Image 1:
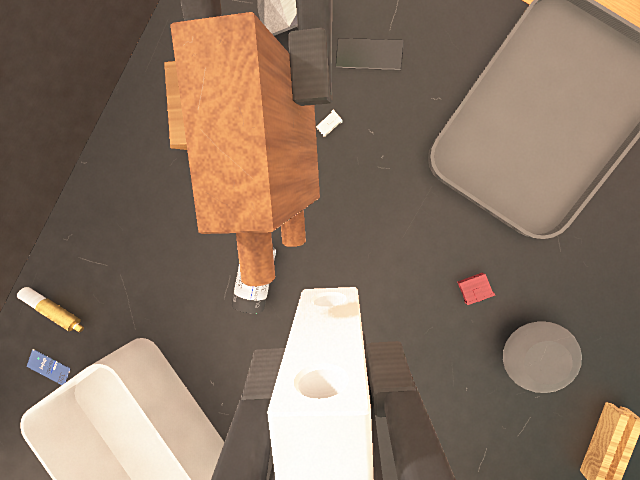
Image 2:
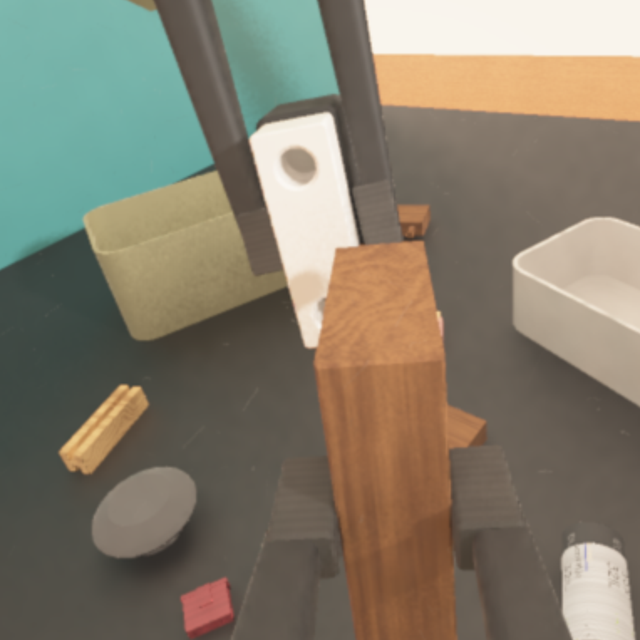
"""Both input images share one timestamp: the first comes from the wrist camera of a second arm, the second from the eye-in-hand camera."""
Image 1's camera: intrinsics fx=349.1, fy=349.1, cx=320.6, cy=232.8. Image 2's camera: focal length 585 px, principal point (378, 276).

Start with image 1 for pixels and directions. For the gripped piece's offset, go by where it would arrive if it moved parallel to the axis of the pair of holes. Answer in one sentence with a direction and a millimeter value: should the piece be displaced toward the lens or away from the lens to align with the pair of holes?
It should be displaced 20.2 mm toward the lens.
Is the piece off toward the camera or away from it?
away
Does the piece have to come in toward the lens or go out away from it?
in
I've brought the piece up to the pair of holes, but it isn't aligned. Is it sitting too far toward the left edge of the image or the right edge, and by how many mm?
The left edge, 9.2 mm
